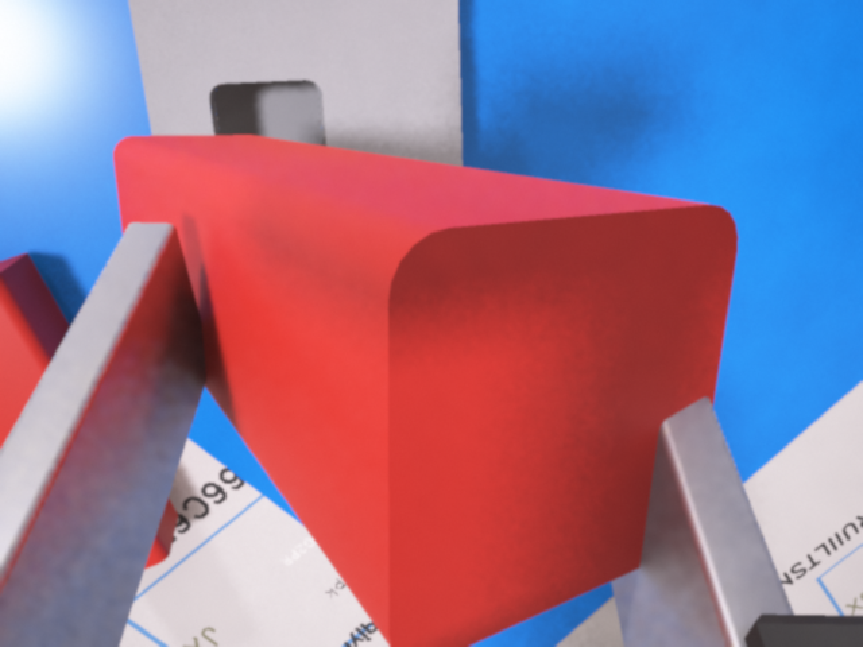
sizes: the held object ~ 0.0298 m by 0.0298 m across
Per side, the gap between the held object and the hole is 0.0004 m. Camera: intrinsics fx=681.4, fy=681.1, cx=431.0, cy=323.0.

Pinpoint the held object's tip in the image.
x=201, y=212

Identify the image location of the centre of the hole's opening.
x=271, y=138

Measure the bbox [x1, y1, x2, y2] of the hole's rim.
[207, 79, 330, 197]

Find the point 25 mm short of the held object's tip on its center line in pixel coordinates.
x=237, y=233

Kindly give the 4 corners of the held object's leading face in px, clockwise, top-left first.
x=110, y=136, x=270, y=134, x=277, y=277, x=130, y=294

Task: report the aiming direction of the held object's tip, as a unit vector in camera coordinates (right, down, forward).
[-0.52, -0.27, 0.81]

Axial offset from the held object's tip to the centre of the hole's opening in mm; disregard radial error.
Hard to tell when looking along the axis: probably 45 to 67 mm. A side view would settle it.

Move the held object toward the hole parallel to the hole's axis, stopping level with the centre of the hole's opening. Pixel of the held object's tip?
x=222, y=173

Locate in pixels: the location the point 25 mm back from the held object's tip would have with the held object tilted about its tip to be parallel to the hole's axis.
x=187, y=239

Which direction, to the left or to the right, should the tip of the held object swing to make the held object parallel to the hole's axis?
right

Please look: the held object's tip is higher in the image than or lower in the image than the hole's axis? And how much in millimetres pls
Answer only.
9.4 mm lower

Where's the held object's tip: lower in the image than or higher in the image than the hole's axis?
lower

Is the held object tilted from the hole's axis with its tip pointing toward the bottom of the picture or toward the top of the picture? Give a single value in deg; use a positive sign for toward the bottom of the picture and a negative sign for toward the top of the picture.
1

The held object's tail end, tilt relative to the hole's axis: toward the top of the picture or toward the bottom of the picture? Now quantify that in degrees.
1 deg up

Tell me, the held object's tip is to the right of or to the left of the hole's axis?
left

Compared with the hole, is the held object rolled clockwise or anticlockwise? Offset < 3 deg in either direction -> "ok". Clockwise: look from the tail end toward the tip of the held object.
clockwise
